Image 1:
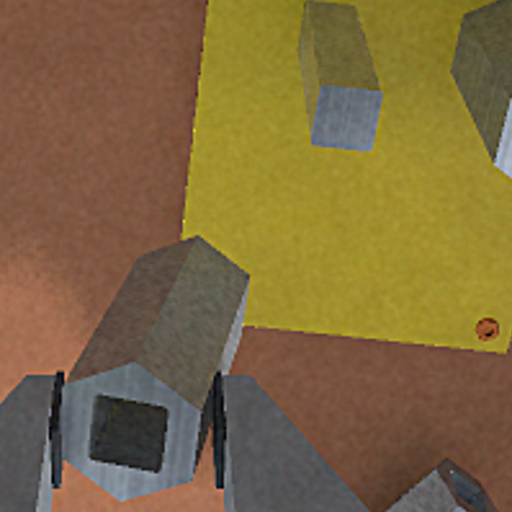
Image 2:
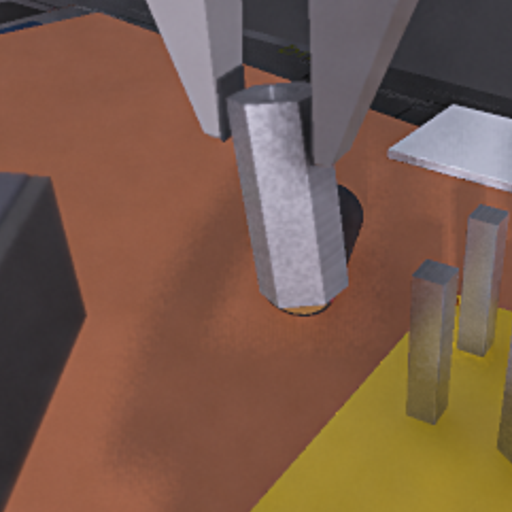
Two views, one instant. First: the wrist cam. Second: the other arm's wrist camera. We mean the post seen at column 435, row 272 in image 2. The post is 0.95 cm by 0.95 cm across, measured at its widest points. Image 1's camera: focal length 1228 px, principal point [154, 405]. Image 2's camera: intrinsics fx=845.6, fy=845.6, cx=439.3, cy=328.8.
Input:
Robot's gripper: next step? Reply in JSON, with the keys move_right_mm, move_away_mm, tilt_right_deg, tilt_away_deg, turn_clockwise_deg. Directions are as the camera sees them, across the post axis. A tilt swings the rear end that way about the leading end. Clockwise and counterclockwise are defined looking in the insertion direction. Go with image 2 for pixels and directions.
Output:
{"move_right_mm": 32.0, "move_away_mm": 16.5, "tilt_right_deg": 6, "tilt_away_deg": -7, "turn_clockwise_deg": 0}

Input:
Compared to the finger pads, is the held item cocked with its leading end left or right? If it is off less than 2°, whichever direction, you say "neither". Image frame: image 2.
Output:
right
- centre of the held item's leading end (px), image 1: [190, 295]
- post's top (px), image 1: [346, 118]
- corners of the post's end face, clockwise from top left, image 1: [320, 84], [383, 91], [371, 152], [310, 145]
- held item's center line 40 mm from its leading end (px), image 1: [137, 412]
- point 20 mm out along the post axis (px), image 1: [357, 169]
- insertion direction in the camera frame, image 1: [0.06, -0.54, 0.84]
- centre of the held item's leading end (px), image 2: [304, 289]
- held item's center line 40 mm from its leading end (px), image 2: [279, 121]
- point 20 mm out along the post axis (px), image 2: [440, 202]
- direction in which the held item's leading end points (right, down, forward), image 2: [0.06, 0.87, 0.49]
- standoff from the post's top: 4.9 mm
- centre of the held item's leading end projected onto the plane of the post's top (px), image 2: [305, 306]
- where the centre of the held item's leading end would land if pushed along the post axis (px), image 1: [191, 281]
